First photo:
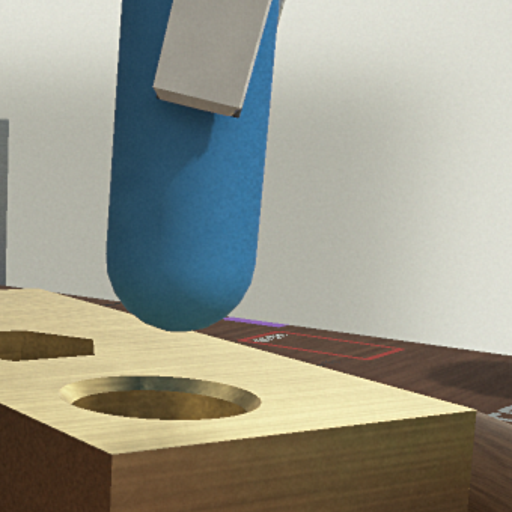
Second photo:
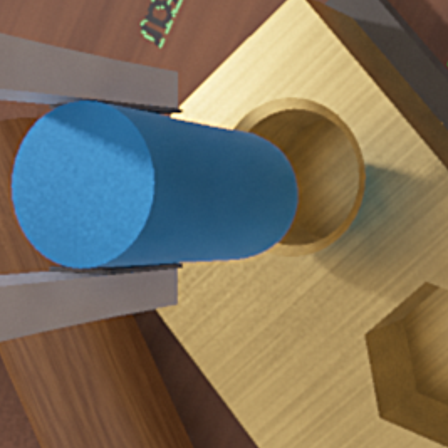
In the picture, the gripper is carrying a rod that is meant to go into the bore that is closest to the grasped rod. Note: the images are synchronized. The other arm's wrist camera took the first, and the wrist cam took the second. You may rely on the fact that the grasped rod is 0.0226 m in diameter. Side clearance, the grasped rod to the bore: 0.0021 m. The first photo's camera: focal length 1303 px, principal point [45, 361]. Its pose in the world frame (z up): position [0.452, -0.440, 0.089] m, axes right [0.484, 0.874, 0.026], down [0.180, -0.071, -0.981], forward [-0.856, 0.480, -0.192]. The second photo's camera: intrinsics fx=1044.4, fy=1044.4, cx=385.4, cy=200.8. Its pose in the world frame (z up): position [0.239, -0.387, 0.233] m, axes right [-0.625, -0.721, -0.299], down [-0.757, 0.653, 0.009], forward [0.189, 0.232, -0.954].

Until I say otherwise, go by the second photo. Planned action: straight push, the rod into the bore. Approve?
No. Swing the rod's tail end 2.2° down in the image, pivoting on its tip. Shift the rod 0.39 cm up in the image and 0.15 cm closer to the camera. Then guide it straight in.
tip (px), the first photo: [174, 329]
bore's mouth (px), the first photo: [159, 396]
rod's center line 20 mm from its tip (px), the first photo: [184, 198]
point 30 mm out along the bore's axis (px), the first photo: [167, 198]
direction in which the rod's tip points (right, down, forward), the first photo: [-0.05, 0.97, 0.24]
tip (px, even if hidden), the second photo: [261, 197]
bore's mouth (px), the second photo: [289, 177]
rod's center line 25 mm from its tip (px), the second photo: [193, 192]
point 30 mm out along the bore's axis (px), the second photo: [219, 174]
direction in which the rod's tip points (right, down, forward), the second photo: [0.33, 0.03, 0.94]
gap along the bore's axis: 0.98 cm
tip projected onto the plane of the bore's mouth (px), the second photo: [282, 197]
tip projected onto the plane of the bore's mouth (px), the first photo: [172, 391]
